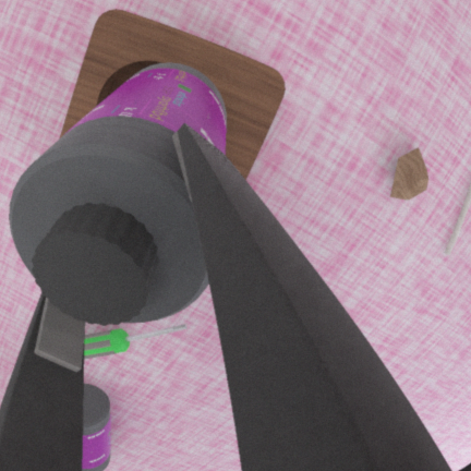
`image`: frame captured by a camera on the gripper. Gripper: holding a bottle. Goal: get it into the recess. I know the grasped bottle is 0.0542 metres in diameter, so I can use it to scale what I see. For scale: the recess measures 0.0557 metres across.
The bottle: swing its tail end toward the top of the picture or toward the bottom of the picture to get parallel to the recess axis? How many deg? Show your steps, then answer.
Leading end at [171, 116]
50 mm back along its center line: [151, 155]
If it were straight, that would be at [162, 142]
The difference has a component of 14.4 px toward the bottom of the picture
At about 2.6 px/mm, that's 14.4 / 2.6 = 5.5 mm
Its tail end leans asin(5.5 / 50) = 6° that way, so its leading end points toward the top of the picture
Final answer: Up, 6°
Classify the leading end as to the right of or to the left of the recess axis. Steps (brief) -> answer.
Leading end at [171, 116], recess at [147, 113]
Gap along the axis ≈ 12.7 mm
Pushed straight in, it lands at [172, 112]
Its miss has a component of 24.9 px to the right
Scale that way ≈ 1.9 px/mm
Offset = 24.9 / 1.9 = 13.1 mm
Final answer: Right
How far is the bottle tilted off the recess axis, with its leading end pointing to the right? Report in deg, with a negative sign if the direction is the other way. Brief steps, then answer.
Leading end at [171, 116]
50 mm back along its center line: [151, 155]
If it were straight, that would be at [162, 142]
The difference has a component of 10.5 px to the left
At about 2.69 px/mm, that's 10.5 / 2.69 = 3.9 mm
Its tail end leans asin(3.9 / 50) = 4° that way, so its leading end points to the right
Final answer: 4
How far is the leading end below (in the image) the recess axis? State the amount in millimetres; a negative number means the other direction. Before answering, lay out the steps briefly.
Leading end at [171, 116], recess at [147, 113]
Gap along the axis ≈ 12.7 mm
Pushed straight in, it lands at [172, 112]
Its miss has a component of 2.3 px toward the top of the picture
Scale that way ≈ 1.87 px/mm
Offset = 2.3 / 1.87 = 1.2 mm
Final answer: -1.2
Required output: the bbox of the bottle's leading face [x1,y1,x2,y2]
[121, 66, 222, 163]
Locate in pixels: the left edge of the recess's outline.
[96, 111]
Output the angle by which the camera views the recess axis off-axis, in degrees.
13°
